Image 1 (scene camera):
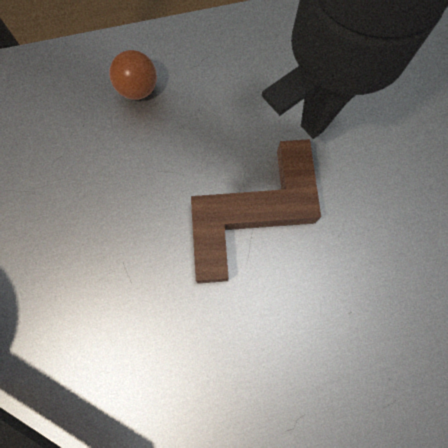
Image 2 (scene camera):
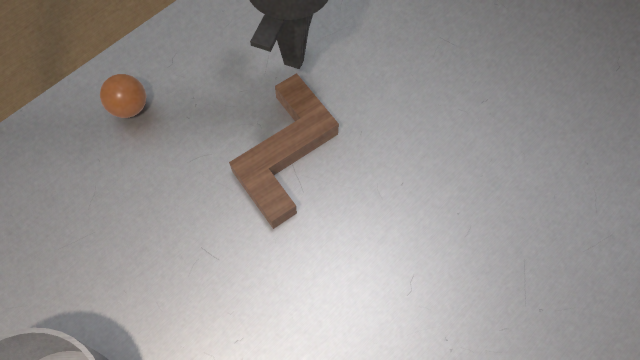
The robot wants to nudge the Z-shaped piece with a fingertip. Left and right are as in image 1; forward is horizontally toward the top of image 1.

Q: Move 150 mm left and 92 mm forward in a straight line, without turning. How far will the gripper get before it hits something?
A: All the way
